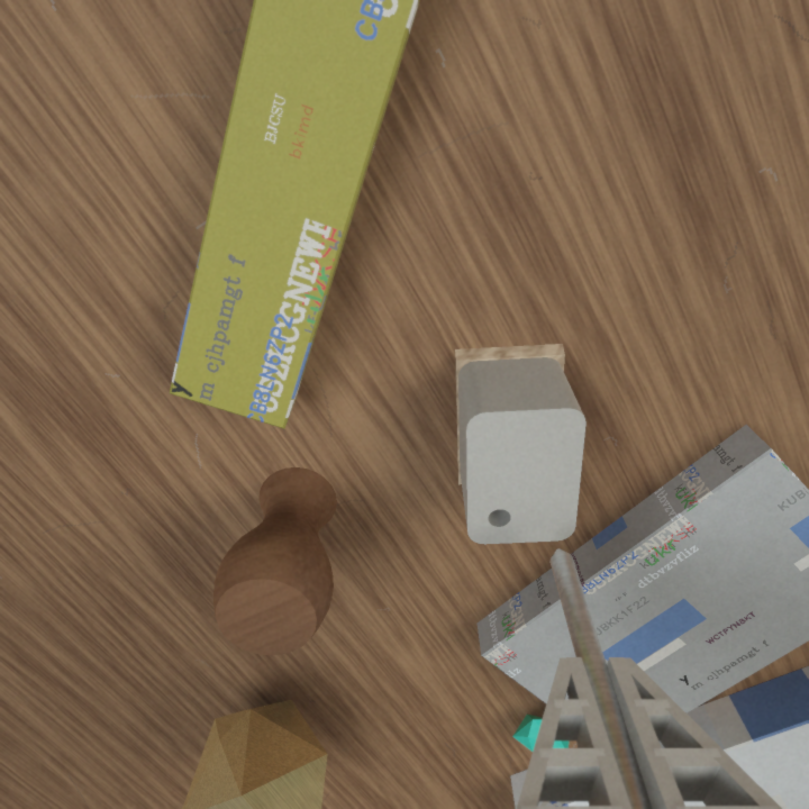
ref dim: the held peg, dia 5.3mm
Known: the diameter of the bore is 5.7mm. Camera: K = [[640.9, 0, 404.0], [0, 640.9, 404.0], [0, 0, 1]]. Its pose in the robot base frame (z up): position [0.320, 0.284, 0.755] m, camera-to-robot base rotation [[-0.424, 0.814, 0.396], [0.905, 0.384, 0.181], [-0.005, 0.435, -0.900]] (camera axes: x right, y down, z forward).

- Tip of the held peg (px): (558, 550)
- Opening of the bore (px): (499, 518)
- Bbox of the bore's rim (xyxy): [488, 509, 510, 526]
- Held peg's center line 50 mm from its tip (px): (620, 760)
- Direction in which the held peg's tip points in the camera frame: [0.00, -0.51, 0.86]
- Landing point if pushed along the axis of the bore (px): (549, 520)

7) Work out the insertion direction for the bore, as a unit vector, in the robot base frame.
[-0.07, -0.04, -1.00]

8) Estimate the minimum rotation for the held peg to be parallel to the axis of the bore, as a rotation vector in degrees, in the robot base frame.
[0, 0, 0]

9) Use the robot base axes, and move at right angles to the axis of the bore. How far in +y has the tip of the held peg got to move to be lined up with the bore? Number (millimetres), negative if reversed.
-12

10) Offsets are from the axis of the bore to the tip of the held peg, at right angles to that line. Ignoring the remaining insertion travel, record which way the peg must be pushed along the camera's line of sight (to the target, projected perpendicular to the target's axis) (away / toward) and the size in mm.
Toward, 4 mm

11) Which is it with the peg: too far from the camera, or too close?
Too far from the camera, 4 mm.
